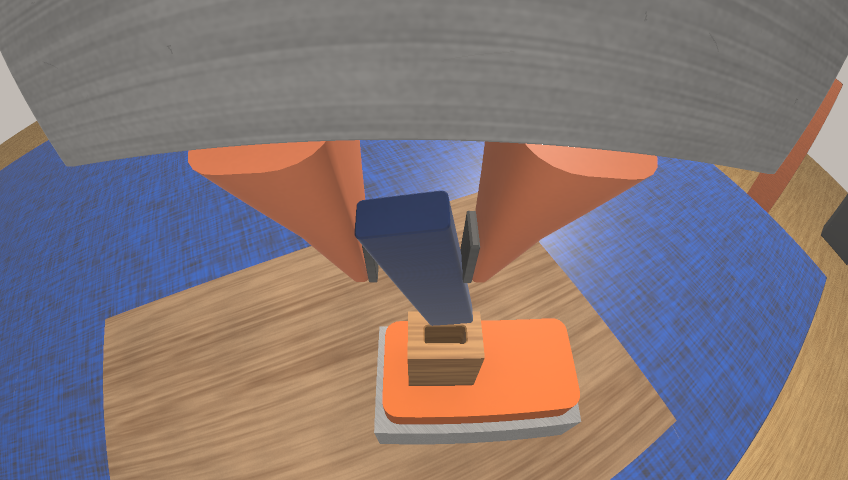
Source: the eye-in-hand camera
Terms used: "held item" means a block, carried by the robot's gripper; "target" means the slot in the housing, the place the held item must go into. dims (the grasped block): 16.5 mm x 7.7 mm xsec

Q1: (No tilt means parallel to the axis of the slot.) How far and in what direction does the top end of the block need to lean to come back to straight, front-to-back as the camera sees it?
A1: 20° away from the camera
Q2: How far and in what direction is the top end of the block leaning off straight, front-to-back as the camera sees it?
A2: 20° toward the camera
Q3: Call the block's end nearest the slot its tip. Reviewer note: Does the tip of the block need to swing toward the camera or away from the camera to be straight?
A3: The tip needs to swing 20° toward the camera.
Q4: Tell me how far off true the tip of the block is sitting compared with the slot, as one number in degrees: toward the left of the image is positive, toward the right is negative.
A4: -8°
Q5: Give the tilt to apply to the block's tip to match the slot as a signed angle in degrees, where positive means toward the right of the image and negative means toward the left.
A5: -8°
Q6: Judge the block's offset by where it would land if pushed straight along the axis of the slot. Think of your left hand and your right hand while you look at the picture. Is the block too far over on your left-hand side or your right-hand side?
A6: It's too far over on the right-hand side.
